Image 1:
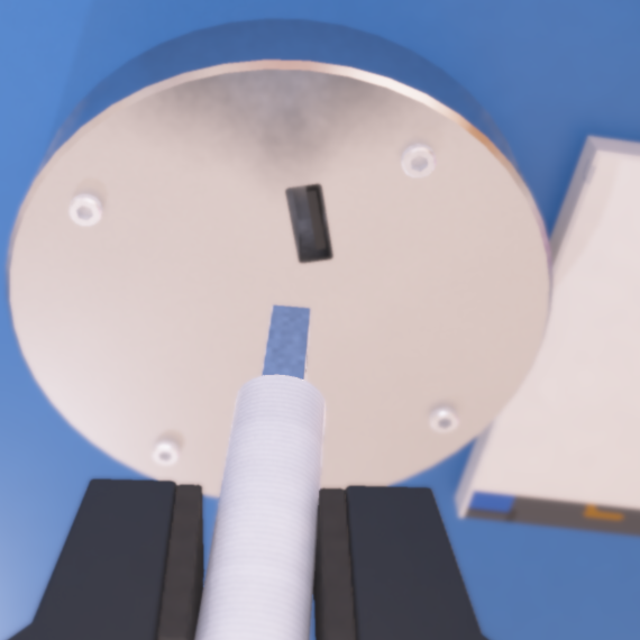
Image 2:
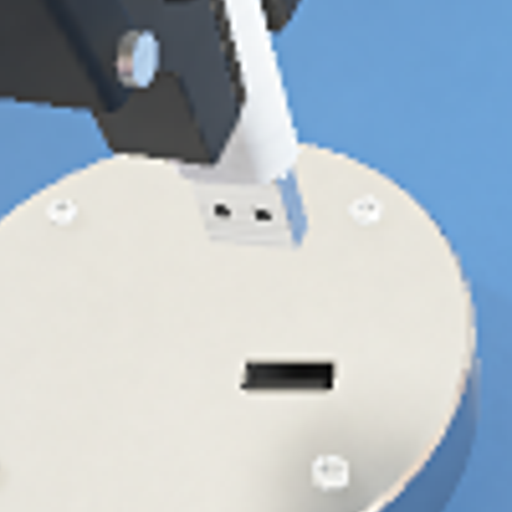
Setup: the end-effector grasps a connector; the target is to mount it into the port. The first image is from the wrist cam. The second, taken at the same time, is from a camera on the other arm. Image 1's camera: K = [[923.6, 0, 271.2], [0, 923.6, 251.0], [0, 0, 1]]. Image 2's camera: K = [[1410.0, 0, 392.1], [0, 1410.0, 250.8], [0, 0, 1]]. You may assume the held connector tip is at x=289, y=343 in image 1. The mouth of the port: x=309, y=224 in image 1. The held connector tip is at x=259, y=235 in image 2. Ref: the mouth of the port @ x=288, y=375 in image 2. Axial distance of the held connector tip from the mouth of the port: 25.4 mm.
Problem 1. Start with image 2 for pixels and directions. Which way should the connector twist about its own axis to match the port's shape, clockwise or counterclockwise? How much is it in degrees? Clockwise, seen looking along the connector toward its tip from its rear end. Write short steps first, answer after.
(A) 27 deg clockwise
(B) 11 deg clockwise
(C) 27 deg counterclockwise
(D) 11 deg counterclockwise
Across its tip, its midline runs from x=215, y=231 to x=304, y=239
Matched to the port, that would run from x=213, y=237 to x=306, y=232
So it's rolled about 11° clockwise
=> D
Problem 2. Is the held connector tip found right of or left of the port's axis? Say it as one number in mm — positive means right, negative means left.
0.8
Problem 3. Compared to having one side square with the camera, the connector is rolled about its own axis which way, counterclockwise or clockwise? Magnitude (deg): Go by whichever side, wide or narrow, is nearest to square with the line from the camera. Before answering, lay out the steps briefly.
Across its tip, its midline runs from x=215, y=231 to x=304, y=239
Square to the camera, that would run from x=212, y=249 to x=305, y=221
So it's rolled about 32° clockwise
=> 32 deg clockwise
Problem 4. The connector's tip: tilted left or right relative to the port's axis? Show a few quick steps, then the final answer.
Tip at x=259, y=235
10 mm back along its center line: x=240, y=173
If it were straight, that would be at x=245, y=179
The difference has a component of 3.0 px left
At about 8.44 px/mm, that's 3.0 / 8.44 = 0.4 mm
Its rear end leans asin(0.4 / 10) = 2° that way, so its tip points right
=> Right
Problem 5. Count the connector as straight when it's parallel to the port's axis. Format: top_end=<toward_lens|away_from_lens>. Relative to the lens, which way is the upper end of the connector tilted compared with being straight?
top_end=away_from_lens
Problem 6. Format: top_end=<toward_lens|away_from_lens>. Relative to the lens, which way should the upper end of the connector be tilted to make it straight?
top_end=toward_lens
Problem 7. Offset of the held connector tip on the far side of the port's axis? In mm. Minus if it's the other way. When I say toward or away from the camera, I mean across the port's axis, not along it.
2.9
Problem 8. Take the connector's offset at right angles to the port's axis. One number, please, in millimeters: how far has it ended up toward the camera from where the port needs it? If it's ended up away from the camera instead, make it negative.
-2.9 mm
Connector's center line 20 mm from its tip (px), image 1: x=273, y=482
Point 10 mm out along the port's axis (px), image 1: x=311, y=264
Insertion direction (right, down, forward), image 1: [0.01, -0.55, 0.84]
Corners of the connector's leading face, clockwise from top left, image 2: x=222, y=219, x=310, y=226, x=298, y=251, x=209, y=243
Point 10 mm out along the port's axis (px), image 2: x=277, y=330
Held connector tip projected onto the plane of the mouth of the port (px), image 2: x=290, y=358
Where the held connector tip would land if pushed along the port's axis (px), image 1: x=288, y=228
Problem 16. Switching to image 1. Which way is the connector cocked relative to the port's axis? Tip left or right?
Right
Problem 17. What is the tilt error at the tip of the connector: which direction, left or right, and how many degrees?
Right, 5°
